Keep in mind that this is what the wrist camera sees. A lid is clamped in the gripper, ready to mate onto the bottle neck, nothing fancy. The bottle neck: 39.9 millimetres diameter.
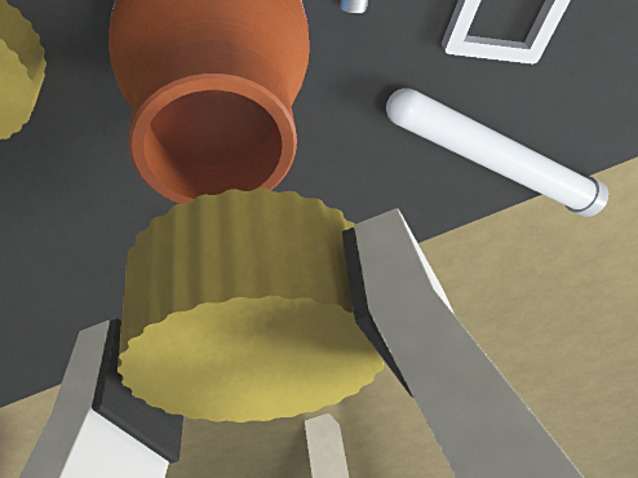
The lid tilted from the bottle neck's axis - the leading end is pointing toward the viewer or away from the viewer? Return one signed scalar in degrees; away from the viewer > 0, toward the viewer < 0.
-6
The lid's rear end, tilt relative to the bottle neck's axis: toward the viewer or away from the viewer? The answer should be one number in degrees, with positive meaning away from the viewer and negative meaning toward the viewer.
6
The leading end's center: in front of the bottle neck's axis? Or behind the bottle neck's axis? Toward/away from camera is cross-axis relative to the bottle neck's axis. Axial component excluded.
behind
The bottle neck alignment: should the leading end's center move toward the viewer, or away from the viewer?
toward
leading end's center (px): (247, 269)
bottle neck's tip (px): (213, 149)
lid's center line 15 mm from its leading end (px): (252, 337)
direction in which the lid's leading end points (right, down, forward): [-0.07, -0.77, 0.64]
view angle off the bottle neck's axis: 37°
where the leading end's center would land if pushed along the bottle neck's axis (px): (237, 152)
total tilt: 6°
